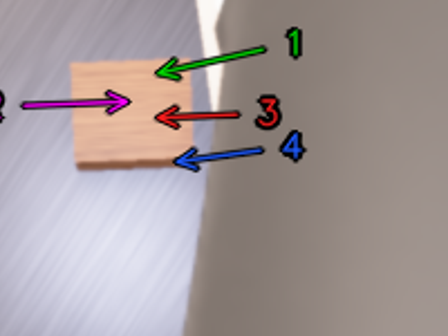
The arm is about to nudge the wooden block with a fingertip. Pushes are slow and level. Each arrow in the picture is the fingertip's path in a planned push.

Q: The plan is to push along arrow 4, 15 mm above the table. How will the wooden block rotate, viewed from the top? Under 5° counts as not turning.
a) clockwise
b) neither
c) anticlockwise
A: a
